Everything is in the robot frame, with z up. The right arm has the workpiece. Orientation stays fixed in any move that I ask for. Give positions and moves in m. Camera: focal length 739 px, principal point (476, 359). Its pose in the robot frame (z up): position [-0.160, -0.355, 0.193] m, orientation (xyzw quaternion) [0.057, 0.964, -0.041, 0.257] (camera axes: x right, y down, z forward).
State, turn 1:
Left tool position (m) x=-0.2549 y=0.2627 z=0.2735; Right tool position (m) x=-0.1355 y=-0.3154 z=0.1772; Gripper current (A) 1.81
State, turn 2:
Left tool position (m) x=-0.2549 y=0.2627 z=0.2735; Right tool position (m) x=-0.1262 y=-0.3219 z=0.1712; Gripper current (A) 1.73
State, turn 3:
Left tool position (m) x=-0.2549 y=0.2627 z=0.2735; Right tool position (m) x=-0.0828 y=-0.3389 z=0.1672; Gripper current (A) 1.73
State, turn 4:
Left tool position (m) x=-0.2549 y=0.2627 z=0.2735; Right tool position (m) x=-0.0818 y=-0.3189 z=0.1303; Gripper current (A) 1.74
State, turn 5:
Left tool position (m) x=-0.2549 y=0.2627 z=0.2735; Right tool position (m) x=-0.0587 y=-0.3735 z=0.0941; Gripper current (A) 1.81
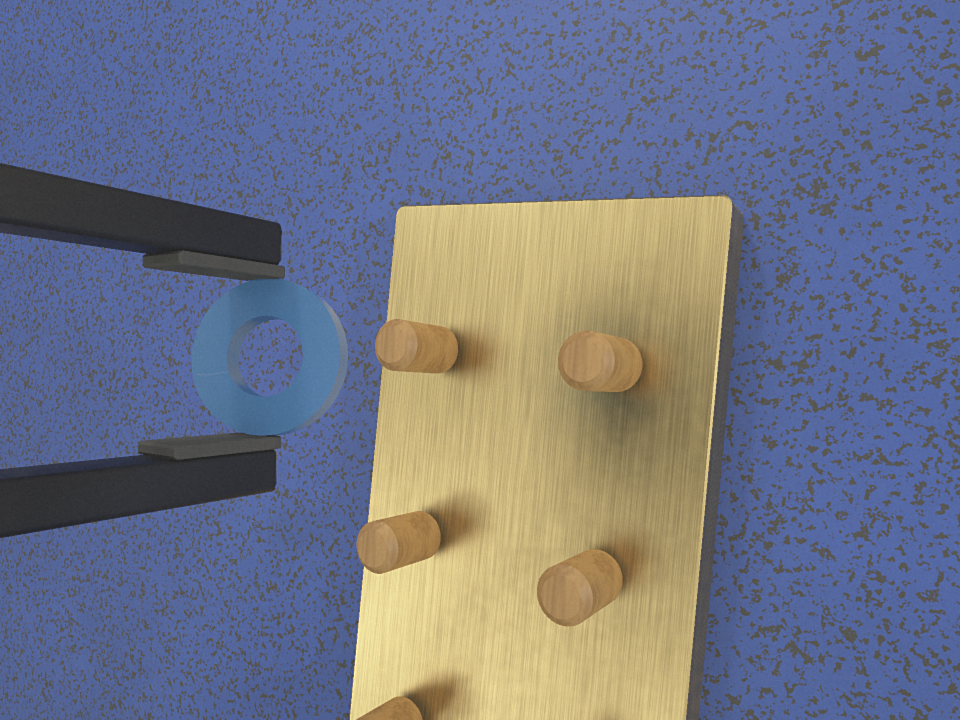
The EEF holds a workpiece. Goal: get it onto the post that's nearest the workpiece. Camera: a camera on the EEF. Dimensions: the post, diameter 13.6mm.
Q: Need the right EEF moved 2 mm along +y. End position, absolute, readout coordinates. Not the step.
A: x=-0.0587 y=-0.3715 z=0.0941

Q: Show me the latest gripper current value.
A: 1.81 A
